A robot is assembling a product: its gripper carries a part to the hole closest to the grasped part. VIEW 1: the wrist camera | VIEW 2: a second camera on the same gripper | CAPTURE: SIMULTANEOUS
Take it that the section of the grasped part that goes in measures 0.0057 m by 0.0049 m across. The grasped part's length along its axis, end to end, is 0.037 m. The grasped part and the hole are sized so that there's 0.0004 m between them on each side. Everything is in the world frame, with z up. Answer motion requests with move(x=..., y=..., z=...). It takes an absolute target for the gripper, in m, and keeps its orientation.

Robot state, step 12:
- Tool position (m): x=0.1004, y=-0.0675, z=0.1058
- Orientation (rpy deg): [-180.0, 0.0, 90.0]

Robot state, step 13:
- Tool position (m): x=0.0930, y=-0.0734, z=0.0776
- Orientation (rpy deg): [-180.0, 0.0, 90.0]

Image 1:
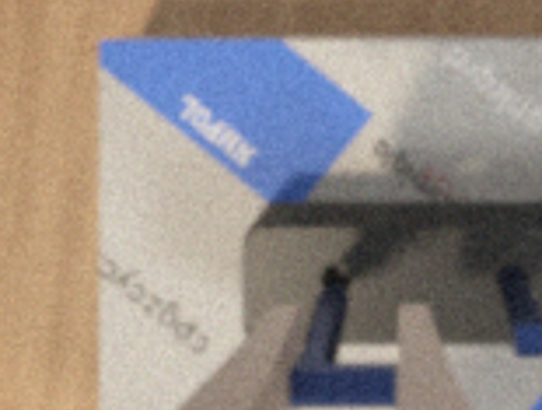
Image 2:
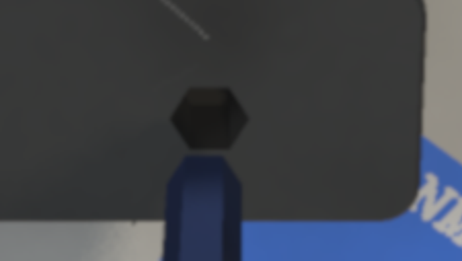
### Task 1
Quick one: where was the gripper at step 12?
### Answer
x=0.1004, y=-0.0675, z=0.1058
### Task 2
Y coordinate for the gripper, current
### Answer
-0.0734
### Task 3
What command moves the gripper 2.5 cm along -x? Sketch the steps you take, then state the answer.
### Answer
Now at x=0.0930, y=-0.0734, z=0.0776
Move by x=-0.0250, y=0.0000, z=0.0000
x: 0.0930 - 0.0250 = 0.0680
y: -0.0734 + 0.0000 = -0.0734
z: 0.0776 + 0.0000 = 0.0776
=> move(x=0.0680, y=-0.0734, z=0.0776)
